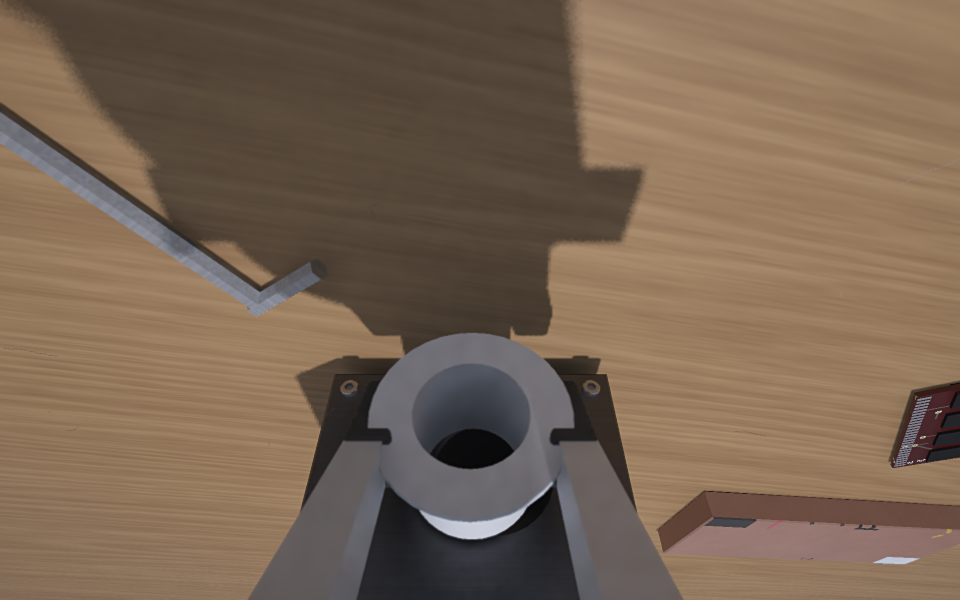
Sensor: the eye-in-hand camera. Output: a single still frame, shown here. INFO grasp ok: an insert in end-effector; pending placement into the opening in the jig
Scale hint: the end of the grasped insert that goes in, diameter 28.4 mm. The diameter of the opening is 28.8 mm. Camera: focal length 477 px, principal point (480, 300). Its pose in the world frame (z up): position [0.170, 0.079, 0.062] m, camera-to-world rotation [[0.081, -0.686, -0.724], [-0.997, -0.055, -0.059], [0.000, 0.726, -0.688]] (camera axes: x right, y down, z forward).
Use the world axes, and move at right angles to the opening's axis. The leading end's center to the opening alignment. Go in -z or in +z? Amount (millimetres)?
2 mm -z
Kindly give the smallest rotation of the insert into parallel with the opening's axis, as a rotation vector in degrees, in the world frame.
[0, 0, 0]
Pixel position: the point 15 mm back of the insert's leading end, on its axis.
(471, 442)
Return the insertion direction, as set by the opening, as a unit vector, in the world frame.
[-1.00, -0.08, 0.00]
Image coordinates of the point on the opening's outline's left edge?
(432, 470)
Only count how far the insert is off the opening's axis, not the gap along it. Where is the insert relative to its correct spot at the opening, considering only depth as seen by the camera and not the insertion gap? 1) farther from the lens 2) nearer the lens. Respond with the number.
2
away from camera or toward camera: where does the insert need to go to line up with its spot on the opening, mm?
away from camera, 2 mm
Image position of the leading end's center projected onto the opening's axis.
(493, 465)
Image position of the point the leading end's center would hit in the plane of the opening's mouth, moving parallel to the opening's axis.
(472, 478)
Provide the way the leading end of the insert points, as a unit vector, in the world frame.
[-1.00, -0.08, 0.00]
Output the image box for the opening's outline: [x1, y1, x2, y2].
[432, 417, 554, 535]
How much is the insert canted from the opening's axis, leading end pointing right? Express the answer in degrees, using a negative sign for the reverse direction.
0.0
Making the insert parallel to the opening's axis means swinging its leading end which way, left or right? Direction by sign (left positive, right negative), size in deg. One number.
0.0
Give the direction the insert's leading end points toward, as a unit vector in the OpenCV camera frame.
[0.00, 0.69, 0.73]
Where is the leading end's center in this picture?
(472, 472)
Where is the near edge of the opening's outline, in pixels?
(493, 536)
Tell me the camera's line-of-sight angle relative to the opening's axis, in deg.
23.8
